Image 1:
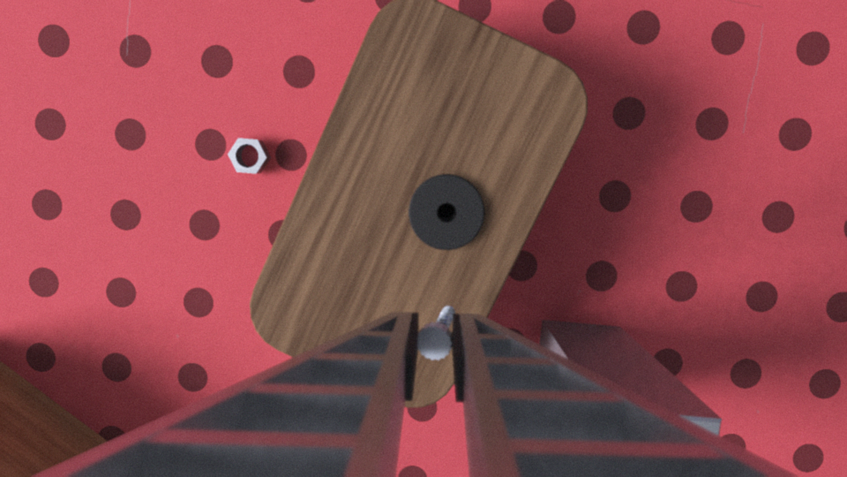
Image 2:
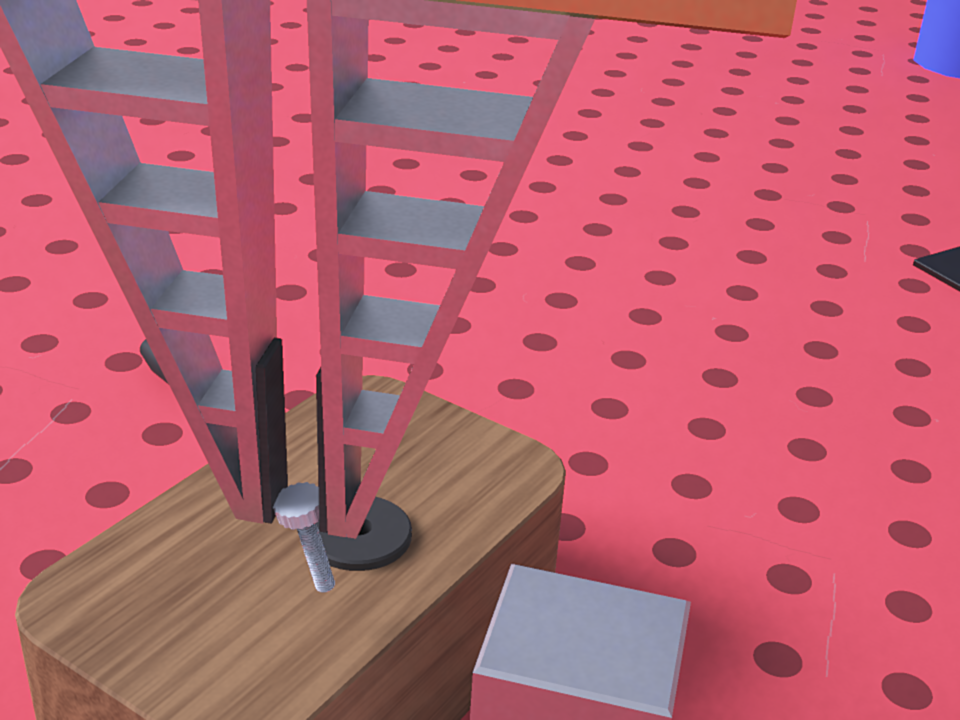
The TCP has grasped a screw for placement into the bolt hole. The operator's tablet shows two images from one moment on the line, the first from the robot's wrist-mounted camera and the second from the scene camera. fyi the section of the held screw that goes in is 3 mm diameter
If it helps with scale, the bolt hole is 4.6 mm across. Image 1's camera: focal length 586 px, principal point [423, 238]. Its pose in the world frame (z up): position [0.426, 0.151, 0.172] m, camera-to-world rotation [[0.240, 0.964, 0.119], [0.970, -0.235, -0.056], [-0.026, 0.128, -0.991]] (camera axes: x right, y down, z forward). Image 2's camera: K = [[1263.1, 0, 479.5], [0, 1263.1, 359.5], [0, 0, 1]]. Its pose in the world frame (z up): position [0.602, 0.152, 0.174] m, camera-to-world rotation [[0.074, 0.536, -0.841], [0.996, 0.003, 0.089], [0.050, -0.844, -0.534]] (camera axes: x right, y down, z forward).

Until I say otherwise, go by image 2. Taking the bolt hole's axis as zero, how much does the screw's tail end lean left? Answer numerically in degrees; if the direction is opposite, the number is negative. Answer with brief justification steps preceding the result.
Tip at [325, 585]
10 mm back along its center line: [310, 538]
If it were straight, that would be at [324, 534]
The difference has a component of 14.3 px left
At about 6.95 px/mm, that's 14.3 / 6.95 = 2.1 mm
Its tail end leans asin(2.1 / 10) = 12° that way, so its tip points right
Answer: 12

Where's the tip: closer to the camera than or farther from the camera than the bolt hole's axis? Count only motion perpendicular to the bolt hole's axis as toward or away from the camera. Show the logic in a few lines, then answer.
Tip at [325, 585], bolt hole at [358, 526]
Gap along the axis ≈ 6.5 mm
Pushed straight in, it lands at [326, 617]
Its miss has a component of 89.9 px closer to the camera
Scale that way ≈ 4.23 px/mm
Offset = 89.9 / 4.23 = 21.3 mm
Answer: Closer

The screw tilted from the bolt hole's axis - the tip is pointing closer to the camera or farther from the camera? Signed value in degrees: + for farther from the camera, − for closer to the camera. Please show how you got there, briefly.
Tip at [325, 585]
10 mm back along its center line: [310, 538]
If it were straight, that would be at [324, 534]
The difference has a component of 2.5 px closer to the camera
At about 4.5 px/mm, that's 2.5 / 4.5 = 0.6 mm
Its tail end leans asin(0.6 / 10) = 3° that way, so its tip points farther from the camera
Answer: 3

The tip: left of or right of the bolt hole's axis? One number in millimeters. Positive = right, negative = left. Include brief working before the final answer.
Tip at [325, 585], bolt hole at [358, 526]
Gap along the axis ≈ 6.5 mm
Pushed straight in, it lands at [326, 617]
Its miss has a component of 33.1 px left
Scale that way ≈ 6.3 px/mm
Offset = 33.1 / 6.3 = 5.3 mm
Answer: -5.3
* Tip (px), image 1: [448, 311]
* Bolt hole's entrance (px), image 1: [446, 212]
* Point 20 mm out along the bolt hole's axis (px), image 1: [448, 221]
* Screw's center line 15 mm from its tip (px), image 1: [436, 337]
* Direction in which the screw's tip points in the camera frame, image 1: [0.21, -0.23, 0.95]
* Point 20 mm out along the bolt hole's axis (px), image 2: [358, 428]
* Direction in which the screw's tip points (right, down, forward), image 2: [0.15, 0.79, 0.59]
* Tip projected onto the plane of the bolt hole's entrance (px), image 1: [448, 304]
